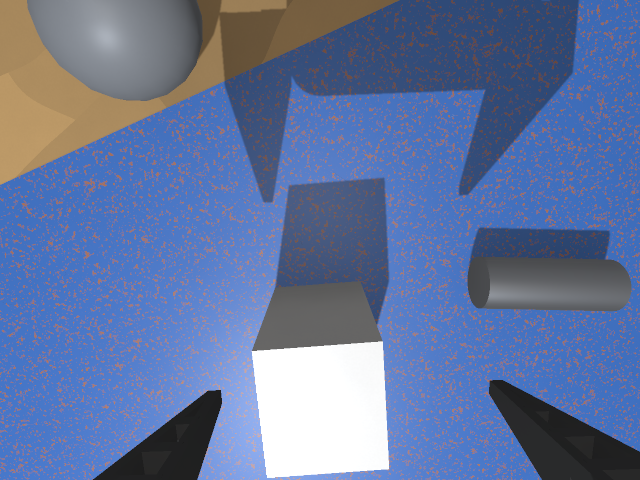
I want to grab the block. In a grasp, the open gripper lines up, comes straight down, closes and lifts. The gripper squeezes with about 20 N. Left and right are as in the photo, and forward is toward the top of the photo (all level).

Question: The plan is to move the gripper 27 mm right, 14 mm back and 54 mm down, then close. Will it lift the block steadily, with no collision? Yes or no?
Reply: No

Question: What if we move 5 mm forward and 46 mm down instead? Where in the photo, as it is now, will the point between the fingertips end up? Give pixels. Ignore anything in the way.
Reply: (345, 324)

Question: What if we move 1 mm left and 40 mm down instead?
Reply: (344, 340)

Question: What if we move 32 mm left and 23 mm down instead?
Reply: (271, 359)
